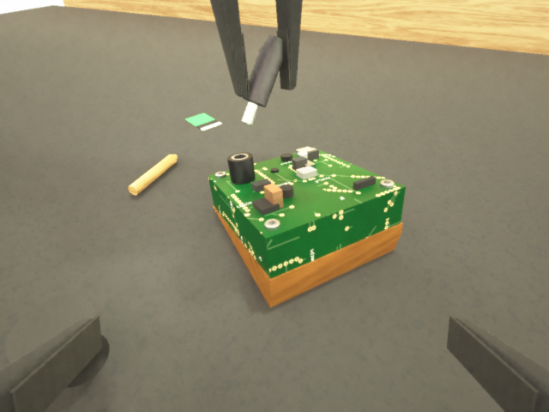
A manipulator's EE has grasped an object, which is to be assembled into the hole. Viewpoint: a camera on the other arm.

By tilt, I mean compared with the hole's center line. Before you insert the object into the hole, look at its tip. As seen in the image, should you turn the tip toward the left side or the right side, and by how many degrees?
The right side, 28 degrees
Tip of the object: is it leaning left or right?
Left.
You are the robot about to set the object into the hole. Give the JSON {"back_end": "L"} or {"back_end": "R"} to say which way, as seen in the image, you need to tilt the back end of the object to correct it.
{"back_end": "L"}
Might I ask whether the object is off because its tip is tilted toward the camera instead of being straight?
Yes
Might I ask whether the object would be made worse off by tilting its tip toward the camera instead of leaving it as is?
Yes
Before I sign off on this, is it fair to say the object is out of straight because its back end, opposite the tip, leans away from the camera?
Yes
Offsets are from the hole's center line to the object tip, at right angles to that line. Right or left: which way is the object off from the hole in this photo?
It's off to the right.
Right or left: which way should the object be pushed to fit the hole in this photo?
It should be pushed to the left.
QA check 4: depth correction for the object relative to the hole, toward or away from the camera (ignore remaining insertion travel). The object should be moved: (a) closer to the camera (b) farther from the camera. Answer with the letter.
a
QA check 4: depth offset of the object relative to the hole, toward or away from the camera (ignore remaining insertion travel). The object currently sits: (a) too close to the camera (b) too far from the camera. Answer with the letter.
b
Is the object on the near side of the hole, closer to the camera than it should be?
No
